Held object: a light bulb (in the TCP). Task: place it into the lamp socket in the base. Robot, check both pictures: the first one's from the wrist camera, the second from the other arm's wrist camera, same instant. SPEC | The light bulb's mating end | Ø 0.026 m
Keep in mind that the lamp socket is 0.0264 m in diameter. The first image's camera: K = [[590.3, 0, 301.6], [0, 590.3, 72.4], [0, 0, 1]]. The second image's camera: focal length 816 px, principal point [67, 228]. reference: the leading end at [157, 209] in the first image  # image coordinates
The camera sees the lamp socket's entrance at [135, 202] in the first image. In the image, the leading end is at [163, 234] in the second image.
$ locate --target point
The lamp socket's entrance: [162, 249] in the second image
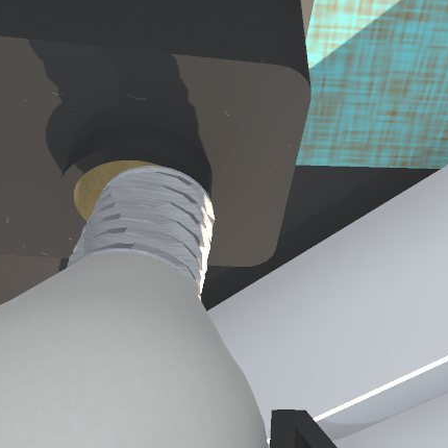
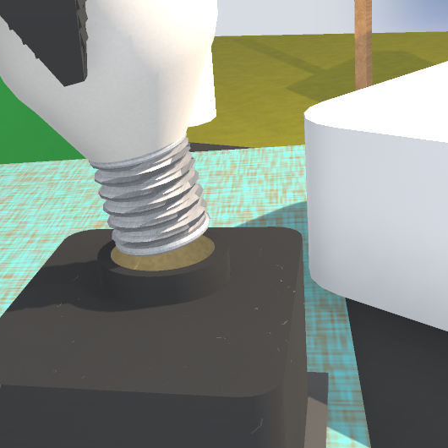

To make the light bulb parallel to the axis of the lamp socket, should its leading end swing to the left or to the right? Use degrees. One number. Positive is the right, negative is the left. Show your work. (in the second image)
Leading end at [163, 234]
50 mm back along its center line: [108, 48]
If it were straight, that would be at [144, 39]
The difference has a component of 35.8 px to the left
At about 4.22 px/mm, that's 35.8 / 4.22 = 8.5 mm
Its rear end leans asin(8.5 / 50) = 10° that way, so its leading end points to the right
Answer: -10
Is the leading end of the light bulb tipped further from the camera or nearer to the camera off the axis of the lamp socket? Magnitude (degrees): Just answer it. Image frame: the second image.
2 deg further
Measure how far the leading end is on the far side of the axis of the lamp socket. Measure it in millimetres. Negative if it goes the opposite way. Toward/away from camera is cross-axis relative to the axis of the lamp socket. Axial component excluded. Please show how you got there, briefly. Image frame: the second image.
The second image: leading end at [163, 234], lamp socket at [162, 249]
The first image: leading end at [157, 209], lamp socket at [135, 202]
Let g be the gap along the axis, d the offset away from the second image's camera, and s the offset to the right in the second image
s ≈ 0.6 mm
In the second image it looks 3.9 mm out along the axis: 0.93 g + 0.37 d = 3.9
In the first image it looks 5.0 mm across the axis (right is positive): 0.93 d + 0.36 s = 5.0
Solving: g = 2.1 mm, d = 5.1 mm
Answer: 5.1
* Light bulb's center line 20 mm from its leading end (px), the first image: [135, 279]
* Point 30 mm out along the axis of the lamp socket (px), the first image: [108, 329]
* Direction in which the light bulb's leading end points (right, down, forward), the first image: [-0.01, -0.46, 0.89]
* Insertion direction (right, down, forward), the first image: [-0.06, -0.60, 0.80]
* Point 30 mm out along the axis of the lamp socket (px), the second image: [150, 135]
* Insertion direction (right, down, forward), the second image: [0.13, 0.93, 0.33]
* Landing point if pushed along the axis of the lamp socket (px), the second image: [163, 242]
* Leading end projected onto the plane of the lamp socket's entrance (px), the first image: [158, 201]
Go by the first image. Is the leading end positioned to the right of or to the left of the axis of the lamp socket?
Right
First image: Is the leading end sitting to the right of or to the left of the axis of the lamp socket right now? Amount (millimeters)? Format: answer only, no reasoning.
5.0 mm right
